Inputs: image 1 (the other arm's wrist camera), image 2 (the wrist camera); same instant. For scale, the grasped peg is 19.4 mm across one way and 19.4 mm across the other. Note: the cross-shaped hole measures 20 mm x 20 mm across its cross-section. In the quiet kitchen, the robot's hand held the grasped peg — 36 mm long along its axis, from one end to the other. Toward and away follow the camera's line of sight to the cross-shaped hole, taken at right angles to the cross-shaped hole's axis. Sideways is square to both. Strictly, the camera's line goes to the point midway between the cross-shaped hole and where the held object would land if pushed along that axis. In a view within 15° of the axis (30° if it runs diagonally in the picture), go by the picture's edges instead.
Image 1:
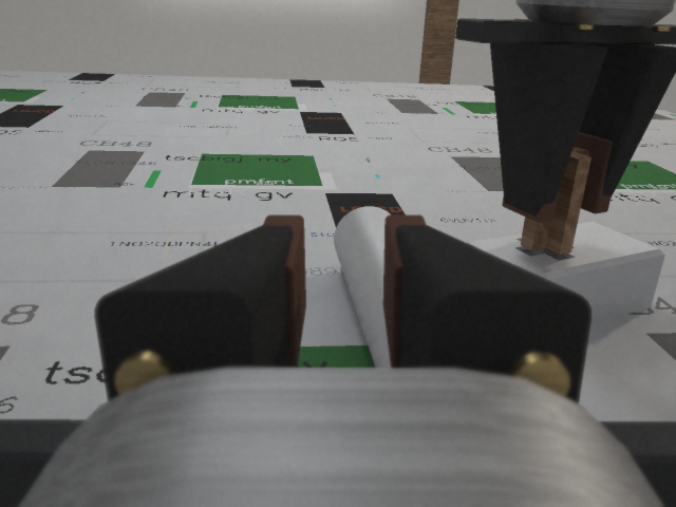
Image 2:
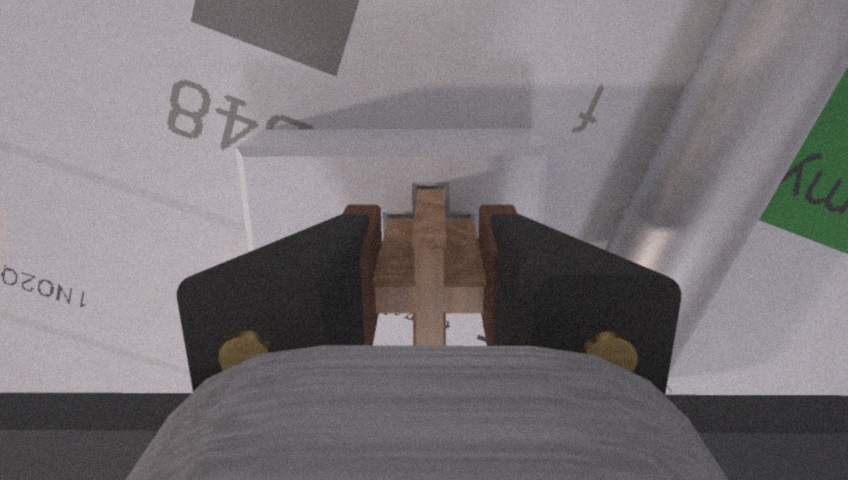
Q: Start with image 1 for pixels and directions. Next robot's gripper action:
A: It's lined up and straight, so slide it straight in.
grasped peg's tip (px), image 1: (545, 245)
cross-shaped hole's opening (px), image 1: (544, 247)
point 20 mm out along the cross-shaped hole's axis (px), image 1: (554, 196)
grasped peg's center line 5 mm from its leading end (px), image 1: (547, 232)
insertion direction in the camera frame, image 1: [-0.05, 0.92, 0.39]
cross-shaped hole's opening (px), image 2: (430, 228)
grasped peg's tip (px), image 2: (430, 229)
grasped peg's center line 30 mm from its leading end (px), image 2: (429, 285)
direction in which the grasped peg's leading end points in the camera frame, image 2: [0.02, -0.35, 0.94]
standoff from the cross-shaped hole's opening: 1 mm
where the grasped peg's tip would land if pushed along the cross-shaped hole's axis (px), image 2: (430, 228)
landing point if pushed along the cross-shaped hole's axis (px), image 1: (545, 247)
